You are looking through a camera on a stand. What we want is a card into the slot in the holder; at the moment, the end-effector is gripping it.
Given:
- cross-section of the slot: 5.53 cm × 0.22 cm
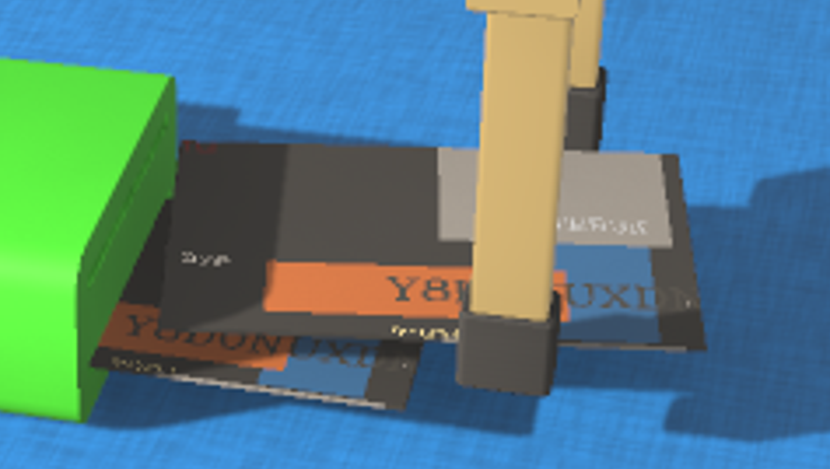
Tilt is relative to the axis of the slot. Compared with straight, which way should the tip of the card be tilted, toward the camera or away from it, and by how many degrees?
Away from the camera, 8°
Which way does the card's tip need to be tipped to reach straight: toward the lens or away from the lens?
Away from the lens, by 8°.
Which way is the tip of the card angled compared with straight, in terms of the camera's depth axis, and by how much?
Toward the camera, 8°
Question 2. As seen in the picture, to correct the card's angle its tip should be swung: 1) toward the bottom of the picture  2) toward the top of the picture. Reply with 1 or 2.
2
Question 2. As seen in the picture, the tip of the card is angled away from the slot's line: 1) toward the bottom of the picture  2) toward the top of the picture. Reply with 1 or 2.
1
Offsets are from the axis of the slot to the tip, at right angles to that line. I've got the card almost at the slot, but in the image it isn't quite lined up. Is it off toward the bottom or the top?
bottom
